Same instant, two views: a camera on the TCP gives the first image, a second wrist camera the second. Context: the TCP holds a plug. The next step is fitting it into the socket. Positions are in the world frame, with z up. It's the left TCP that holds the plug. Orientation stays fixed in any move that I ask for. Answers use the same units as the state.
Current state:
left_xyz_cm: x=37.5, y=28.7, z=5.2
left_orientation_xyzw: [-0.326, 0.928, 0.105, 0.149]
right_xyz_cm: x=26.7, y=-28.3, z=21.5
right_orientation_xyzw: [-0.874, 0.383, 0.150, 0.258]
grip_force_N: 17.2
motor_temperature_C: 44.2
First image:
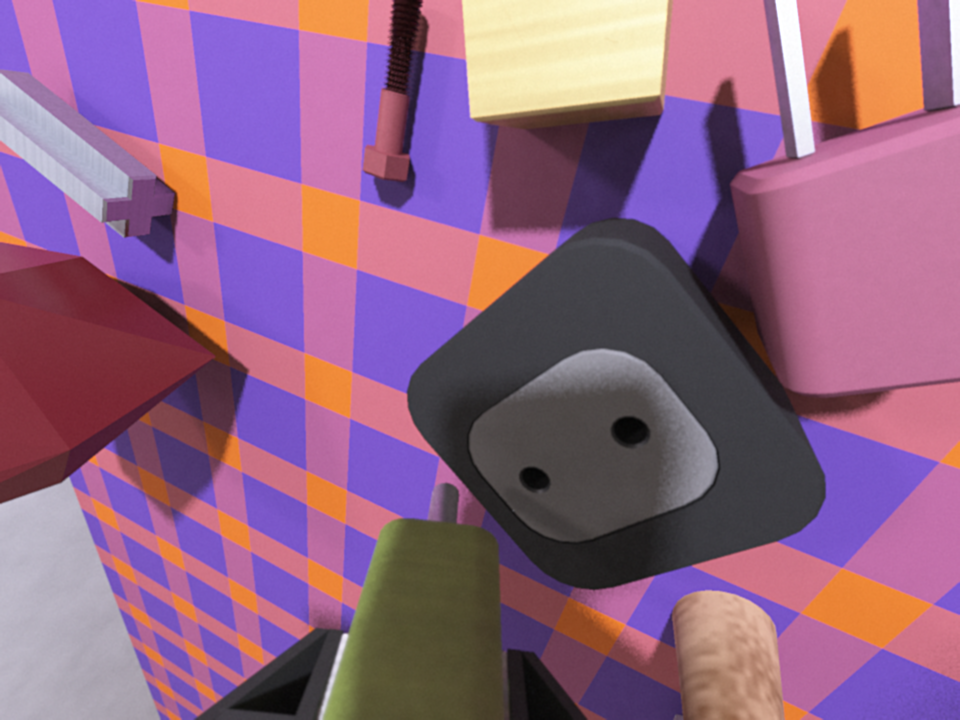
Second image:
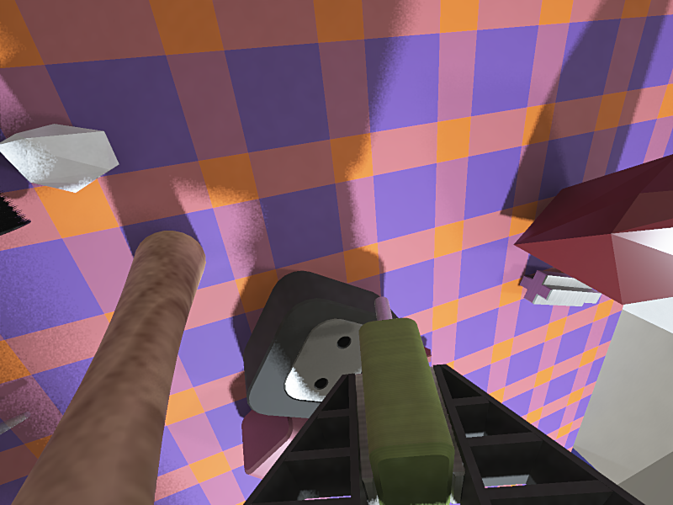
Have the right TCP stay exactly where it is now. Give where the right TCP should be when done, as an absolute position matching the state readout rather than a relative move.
x=26.7, y=-28.3, z=21.5
